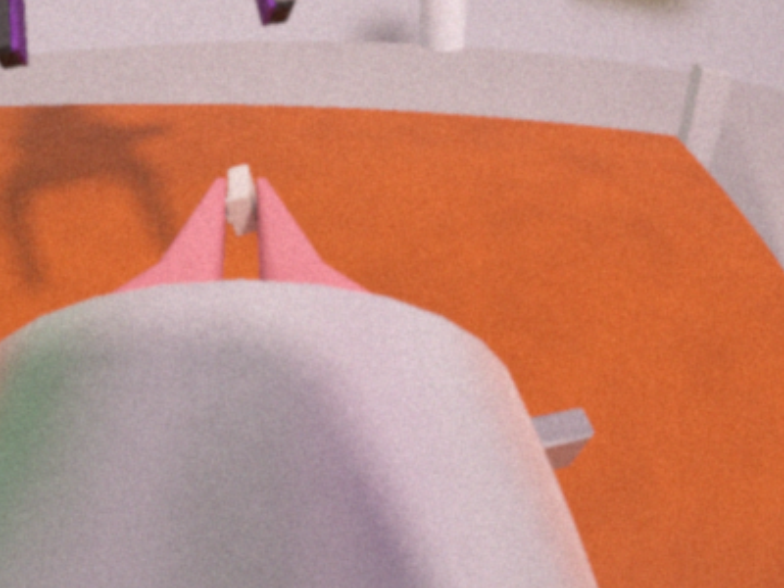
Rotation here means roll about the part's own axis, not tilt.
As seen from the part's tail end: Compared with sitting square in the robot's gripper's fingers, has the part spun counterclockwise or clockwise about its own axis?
counterclockwise
